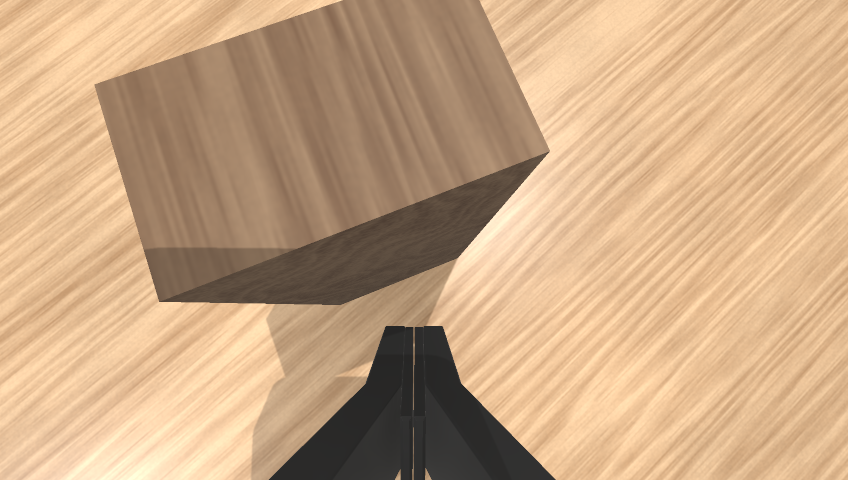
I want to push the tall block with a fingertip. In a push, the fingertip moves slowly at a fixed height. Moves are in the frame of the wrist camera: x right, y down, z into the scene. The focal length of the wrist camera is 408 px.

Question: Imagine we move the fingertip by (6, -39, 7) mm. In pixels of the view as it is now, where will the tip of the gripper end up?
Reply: (439, 191)

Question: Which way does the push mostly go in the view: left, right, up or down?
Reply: up

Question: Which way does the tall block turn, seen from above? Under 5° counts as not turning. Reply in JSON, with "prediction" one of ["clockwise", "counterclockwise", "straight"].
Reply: {"prediction": "counterclockwise"}

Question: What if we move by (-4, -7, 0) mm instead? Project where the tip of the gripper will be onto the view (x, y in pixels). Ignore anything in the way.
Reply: (394, 332)

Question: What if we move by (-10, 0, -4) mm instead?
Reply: (365, 366)
